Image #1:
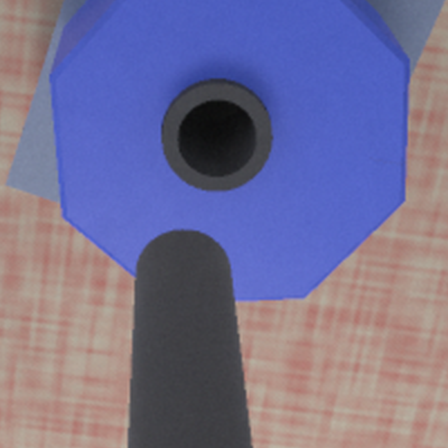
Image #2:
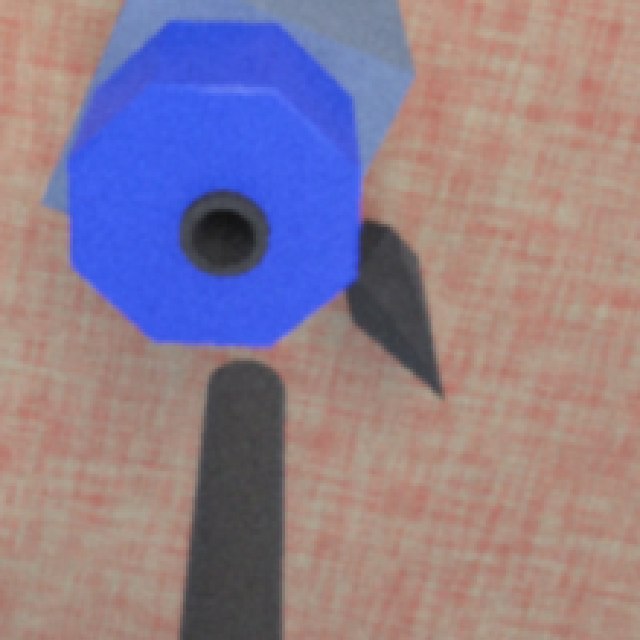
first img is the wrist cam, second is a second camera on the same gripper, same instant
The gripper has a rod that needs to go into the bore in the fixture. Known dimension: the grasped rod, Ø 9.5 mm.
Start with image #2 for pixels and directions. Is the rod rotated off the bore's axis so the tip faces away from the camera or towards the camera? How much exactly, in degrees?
0°
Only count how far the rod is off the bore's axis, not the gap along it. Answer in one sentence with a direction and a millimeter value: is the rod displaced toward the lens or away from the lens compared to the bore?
It is displaced 2.2 mm toward the lens.
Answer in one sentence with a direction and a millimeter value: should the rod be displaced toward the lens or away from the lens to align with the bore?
It should be displaced 2.2 mm away from the lens.
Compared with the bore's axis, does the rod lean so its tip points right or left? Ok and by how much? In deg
0°
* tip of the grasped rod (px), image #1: (183, 274)
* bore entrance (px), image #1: (217, 138)
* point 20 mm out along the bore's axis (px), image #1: (223, 192)
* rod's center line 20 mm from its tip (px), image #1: (186, 365)
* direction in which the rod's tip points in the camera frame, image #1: [-0.02, -0.46, 0.89]
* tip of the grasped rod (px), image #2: (245, 393)
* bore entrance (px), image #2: (223, 238)
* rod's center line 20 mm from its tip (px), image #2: (238, 519)
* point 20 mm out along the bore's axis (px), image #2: (215, 316)
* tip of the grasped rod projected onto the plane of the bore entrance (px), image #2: (256, 228)
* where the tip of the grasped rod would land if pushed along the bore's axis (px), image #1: (179, 155)
